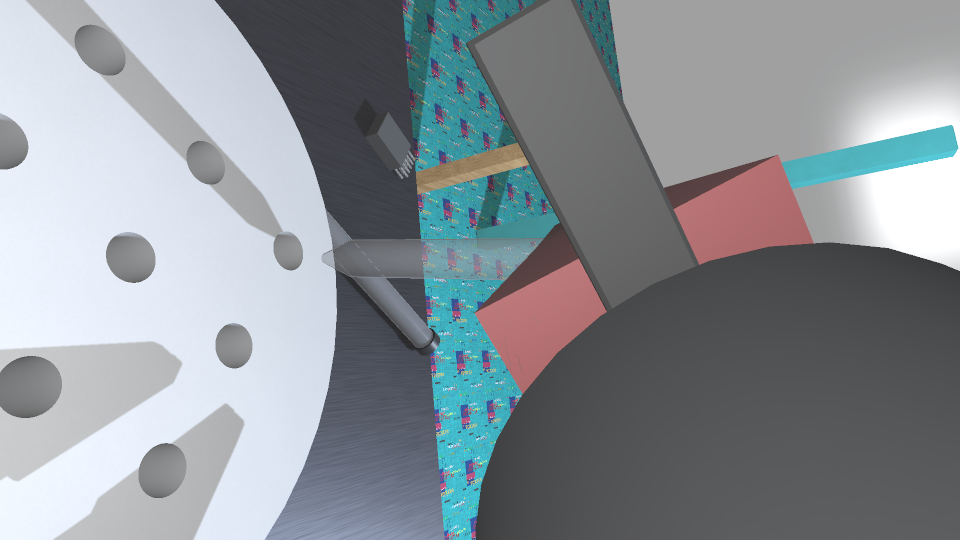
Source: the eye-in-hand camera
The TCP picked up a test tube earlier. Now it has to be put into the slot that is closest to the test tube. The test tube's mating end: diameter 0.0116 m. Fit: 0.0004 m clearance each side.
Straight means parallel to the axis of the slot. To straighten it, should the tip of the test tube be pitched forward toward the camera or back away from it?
The tip should be pitched back away from the camera.
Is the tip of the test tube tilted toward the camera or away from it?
toward
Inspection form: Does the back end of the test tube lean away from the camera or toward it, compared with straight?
The back end leans 5° away from the camera.
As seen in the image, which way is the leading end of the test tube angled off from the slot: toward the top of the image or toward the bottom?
top
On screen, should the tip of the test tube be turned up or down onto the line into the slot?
down
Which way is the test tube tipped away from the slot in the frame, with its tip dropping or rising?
rising
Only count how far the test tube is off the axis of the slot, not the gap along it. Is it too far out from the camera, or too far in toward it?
Too far out from the camera, 6 mm.
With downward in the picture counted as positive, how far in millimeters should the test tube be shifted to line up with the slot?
-5 mm
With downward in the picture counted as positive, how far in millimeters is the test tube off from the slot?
+5 mm
